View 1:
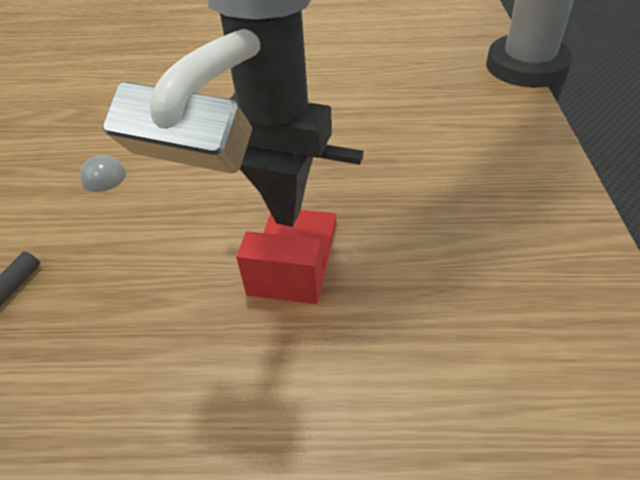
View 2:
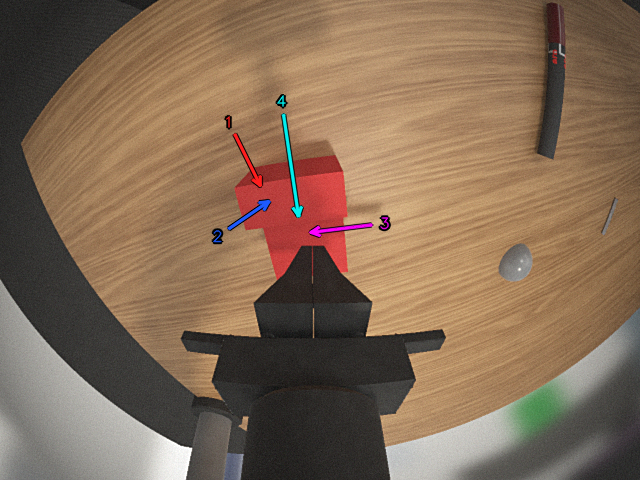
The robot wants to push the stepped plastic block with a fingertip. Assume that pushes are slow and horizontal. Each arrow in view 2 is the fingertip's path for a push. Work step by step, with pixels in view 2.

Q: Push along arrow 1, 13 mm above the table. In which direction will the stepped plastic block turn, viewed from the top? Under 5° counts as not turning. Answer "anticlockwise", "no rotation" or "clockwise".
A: Center of mass: (299, 209)
Path: (235, 134) to (260, 185)
Looking along the push, its line passes 16 mm right of the center of mass.
Pushing on the right turns it counterclockwise.
Answer: anticlockwise
